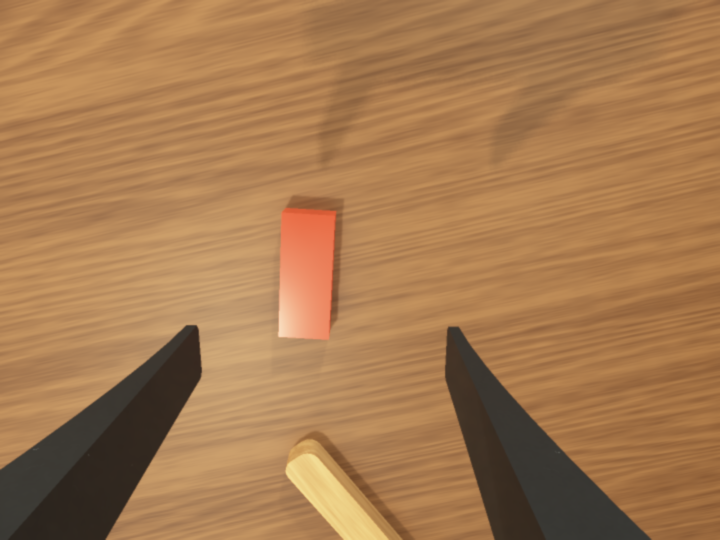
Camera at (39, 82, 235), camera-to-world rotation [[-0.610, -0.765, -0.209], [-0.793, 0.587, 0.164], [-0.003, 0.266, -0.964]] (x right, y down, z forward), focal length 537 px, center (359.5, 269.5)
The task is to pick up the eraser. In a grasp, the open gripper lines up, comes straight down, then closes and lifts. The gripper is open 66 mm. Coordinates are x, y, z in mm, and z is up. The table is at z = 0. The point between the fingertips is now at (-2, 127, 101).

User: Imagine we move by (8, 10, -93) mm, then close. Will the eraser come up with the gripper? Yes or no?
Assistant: Yes

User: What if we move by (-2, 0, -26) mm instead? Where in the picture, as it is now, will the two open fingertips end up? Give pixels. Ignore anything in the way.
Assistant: (229, 322) and (437, 323)
